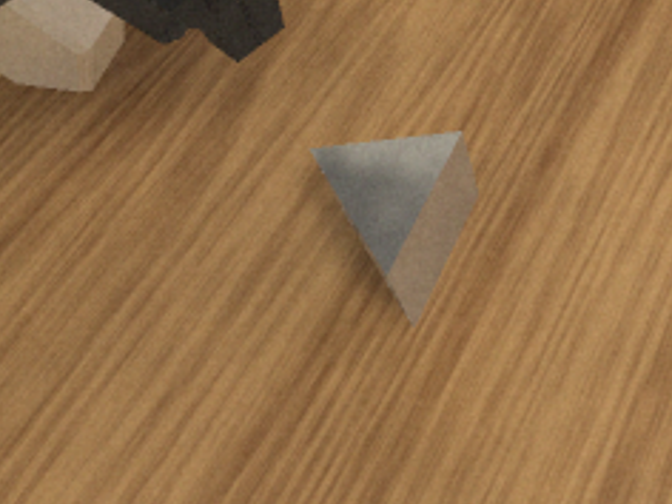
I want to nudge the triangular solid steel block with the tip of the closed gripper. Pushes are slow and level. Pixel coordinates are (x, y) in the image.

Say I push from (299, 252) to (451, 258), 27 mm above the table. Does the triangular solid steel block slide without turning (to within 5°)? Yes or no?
No

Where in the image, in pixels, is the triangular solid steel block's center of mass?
(399, 213)

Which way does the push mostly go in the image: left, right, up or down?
right
